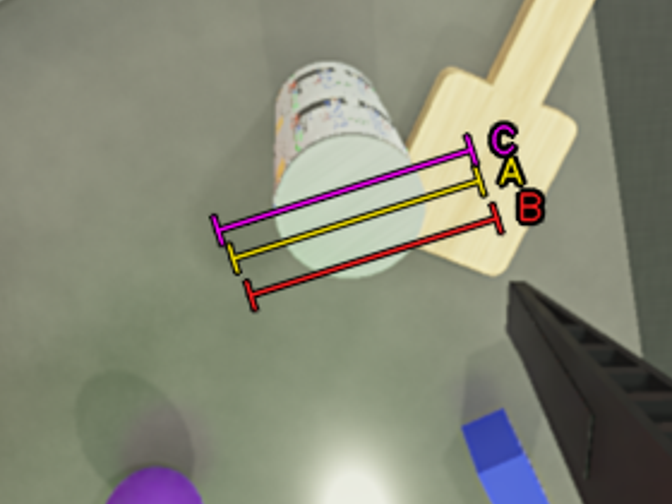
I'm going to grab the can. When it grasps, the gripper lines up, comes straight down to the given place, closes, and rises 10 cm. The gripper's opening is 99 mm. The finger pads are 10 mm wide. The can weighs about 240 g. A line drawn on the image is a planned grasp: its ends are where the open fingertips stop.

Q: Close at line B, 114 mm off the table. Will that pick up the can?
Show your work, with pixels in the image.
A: Open fingertips: (250, 295) and (496, 218)
Way in: clear.
The fingers overlap it by 20 mm from their tips.
They meet a corner or a slope.
That's too steep for friction to hold.
Answer: No.
